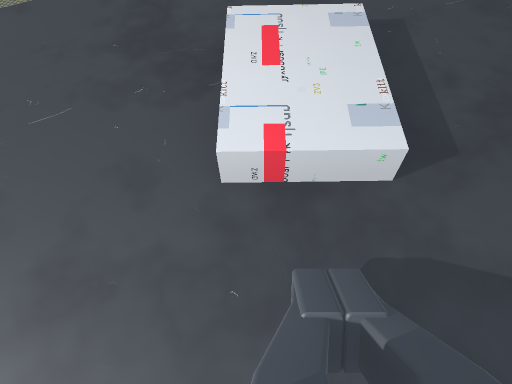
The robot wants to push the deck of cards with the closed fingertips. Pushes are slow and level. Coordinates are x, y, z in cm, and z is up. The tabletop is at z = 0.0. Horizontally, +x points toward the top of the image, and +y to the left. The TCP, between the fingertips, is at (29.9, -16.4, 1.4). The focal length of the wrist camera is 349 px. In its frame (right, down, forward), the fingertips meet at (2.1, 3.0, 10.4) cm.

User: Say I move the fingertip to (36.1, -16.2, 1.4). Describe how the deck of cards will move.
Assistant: It slides along with almost no turn.

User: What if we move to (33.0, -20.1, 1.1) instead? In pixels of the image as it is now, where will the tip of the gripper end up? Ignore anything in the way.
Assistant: (419, 207)

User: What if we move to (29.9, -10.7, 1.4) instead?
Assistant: (134, 294)

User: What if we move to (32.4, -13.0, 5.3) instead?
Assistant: (198, 143)

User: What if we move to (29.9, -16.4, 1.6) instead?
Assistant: (326, 291)
